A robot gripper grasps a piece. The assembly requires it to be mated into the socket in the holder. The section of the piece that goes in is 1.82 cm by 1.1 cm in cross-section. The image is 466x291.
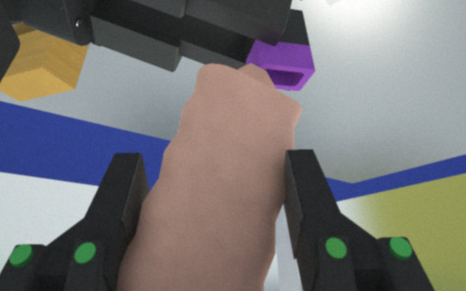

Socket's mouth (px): (280, 78)
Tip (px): (256, 69)
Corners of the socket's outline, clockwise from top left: (263, 68), (305, 73), (295, 86), (255, 82)
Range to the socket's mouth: 14.3 cm
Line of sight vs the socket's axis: 58°
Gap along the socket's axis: 2 mm
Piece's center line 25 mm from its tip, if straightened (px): (260, 125)
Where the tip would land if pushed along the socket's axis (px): (255, 66)
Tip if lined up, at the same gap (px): (280, 81)
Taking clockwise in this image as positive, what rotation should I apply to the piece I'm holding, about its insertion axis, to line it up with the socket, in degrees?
-11°
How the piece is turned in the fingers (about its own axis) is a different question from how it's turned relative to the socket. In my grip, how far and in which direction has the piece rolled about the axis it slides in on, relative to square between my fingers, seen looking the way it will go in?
24° clockwise
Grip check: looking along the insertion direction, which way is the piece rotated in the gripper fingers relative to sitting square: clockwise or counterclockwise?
Clockwise
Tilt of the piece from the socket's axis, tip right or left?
Right
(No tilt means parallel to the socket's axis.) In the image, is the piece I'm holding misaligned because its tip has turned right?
Yes
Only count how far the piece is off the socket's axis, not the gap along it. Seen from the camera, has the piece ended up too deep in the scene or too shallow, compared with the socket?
Too shallow
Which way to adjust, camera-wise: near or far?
Far.
